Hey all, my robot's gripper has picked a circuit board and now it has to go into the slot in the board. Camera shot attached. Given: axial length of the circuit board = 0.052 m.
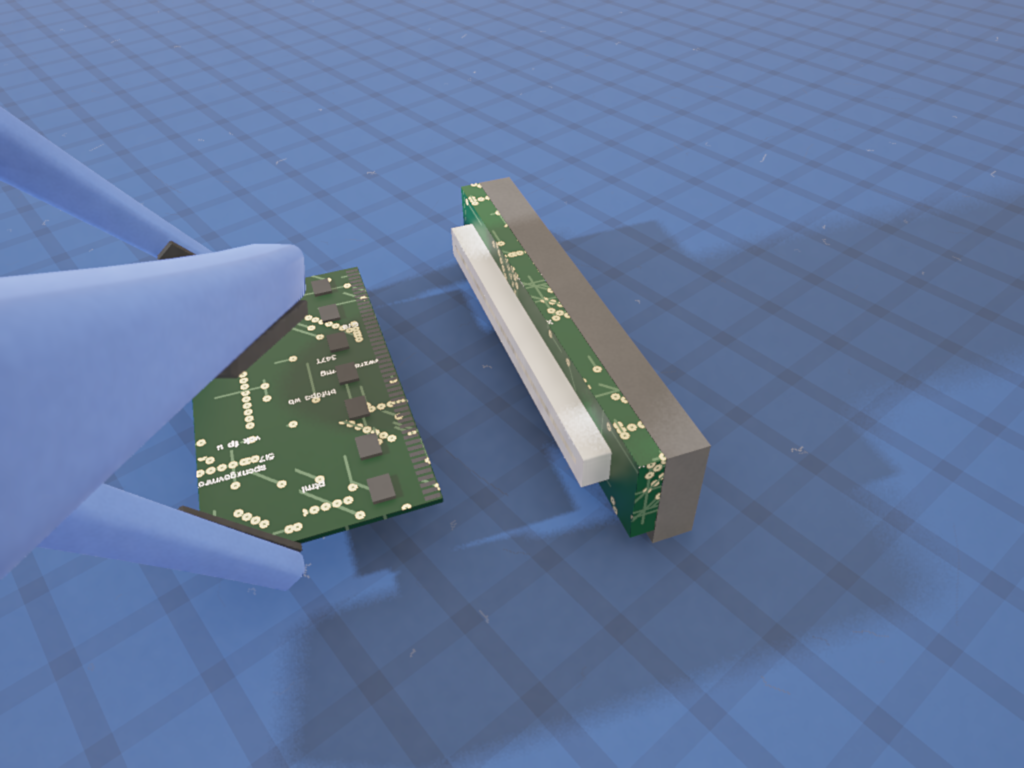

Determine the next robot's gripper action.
It's lined up and straight, so slide it straight in.
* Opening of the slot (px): (506, 337)
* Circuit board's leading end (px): (393, 364)
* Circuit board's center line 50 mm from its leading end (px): (202, 411)
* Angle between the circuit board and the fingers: 50°
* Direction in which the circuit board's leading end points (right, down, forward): [0.94, -0.25, 0.23]
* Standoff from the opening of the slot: 32.3 mm
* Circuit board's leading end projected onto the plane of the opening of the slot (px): (506, 337)
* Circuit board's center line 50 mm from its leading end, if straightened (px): (202, 411)
